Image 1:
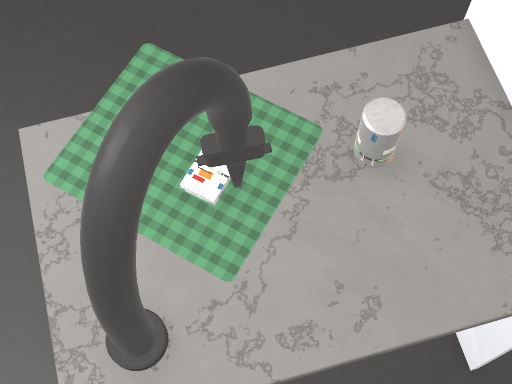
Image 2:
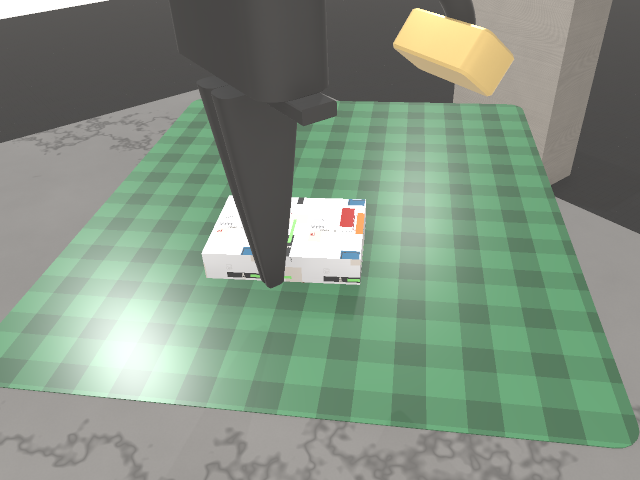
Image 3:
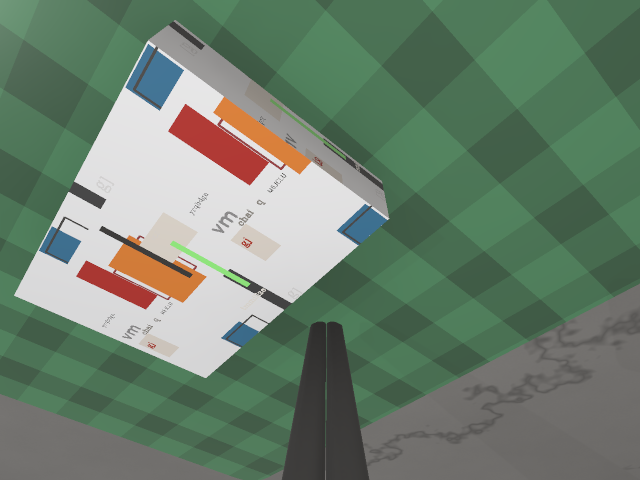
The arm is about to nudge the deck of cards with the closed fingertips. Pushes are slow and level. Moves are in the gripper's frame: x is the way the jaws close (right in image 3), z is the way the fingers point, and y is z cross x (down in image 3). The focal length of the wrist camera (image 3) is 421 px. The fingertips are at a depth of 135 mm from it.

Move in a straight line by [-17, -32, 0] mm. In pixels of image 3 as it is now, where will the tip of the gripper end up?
[265, 252]

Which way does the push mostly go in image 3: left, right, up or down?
up

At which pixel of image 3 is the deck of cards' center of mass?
[194, 239]

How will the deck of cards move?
It slides, and turns counterclockwise by about 20° (seen from above).

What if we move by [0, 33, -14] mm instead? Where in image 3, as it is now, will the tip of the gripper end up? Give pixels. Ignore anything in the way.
[325, 422]
